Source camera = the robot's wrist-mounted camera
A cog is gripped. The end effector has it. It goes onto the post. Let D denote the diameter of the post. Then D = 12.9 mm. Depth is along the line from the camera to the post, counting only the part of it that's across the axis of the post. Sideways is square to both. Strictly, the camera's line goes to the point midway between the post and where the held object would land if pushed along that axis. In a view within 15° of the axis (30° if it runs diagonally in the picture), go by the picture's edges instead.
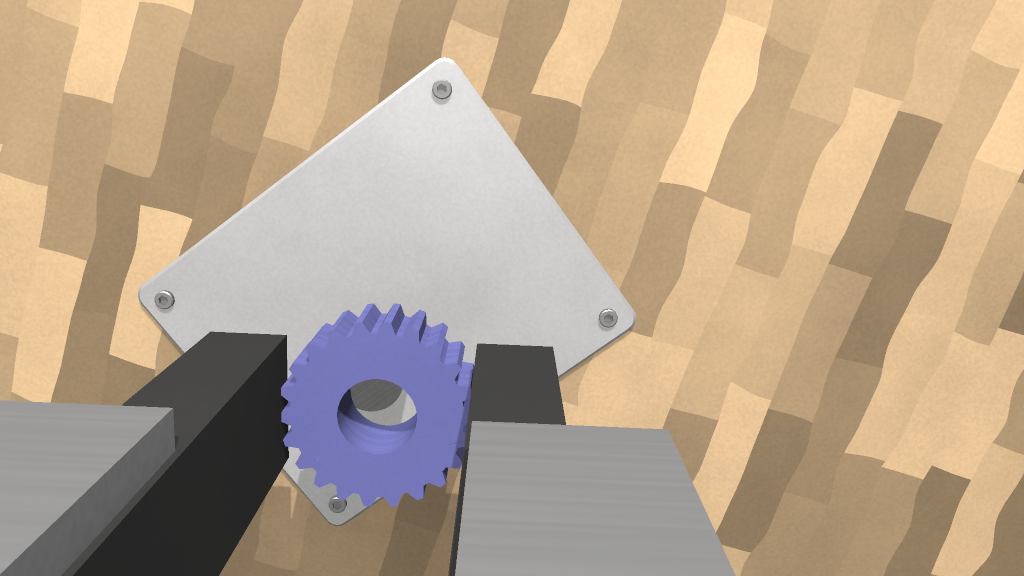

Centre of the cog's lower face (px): [387, 391]
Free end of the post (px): [370, 380]
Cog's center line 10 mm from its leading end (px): [379, 410]
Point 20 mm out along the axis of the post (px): [351, 419]
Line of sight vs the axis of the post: 21.7°
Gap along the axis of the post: 3.6 mm
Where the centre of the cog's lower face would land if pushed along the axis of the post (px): [390, 384]
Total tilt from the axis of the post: 0.0°
